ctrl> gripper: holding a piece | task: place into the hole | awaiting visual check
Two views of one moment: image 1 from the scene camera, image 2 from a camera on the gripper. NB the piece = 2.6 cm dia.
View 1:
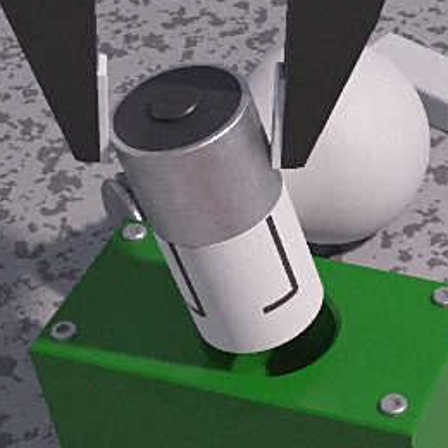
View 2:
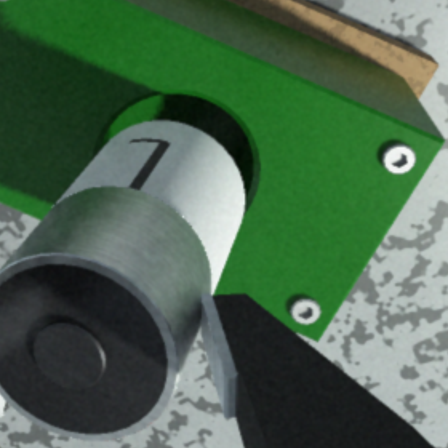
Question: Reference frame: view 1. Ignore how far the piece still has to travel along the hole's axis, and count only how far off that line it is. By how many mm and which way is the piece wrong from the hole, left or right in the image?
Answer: 1.2 mm left
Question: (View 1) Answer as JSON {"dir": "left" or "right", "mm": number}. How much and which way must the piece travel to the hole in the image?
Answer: {"dir": "right", "mm": 1.2}
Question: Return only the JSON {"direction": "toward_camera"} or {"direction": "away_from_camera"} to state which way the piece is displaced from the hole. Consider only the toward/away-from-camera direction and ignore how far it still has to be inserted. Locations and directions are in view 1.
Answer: {"direction": "toward_camera"}
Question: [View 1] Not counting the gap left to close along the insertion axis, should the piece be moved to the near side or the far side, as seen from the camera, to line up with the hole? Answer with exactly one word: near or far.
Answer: far
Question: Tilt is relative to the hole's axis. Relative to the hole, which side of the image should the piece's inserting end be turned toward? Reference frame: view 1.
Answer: Left
